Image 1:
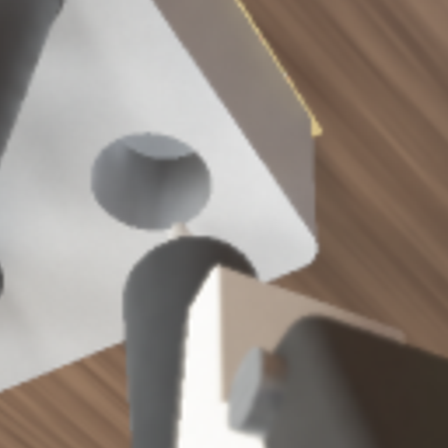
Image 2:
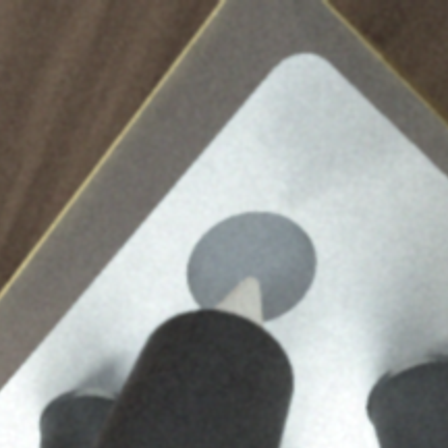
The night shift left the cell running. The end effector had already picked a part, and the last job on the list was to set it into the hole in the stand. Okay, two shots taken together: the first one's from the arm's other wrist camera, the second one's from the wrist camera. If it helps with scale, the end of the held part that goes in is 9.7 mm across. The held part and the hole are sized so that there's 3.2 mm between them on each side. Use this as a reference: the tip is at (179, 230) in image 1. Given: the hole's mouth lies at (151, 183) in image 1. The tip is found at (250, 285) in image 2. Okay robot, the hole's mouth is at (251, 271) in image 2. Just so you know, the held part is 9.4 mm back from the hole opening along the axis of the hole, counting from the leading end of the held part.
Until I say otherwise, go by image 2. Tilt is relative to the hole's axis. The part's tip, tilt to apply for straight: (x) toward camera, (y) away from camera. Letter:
x
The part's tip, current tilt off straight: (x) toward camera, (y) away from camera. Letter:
y
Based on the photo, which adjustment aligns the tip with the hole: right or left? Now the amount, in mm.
0.3 mm right
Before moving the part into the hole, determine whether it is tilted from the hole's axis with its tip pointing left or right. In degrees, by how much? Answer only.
15 degrees right
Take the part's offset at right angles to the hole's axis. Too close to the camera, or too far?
Too close.
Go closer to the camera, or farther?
Farther.
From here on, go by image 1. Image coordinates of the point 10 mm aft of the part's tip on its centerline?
(185, 265)
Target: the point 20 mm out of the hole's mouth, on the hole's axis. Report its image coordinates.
(133, 283)
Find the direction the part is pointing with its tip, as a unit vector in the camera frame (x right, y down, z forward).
[-0.14, -0.30, 0.94]
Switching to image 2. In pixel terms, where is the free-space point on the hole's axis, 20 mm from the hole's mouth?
(268, 376)
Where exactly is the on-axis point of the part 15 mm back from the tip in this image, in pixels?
(222, 360)
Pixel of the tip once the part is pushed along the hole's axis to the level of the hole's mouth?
(243, 240)
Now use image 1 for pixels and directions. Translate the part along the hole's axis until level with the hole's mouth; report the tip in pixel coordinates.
(184, 185)
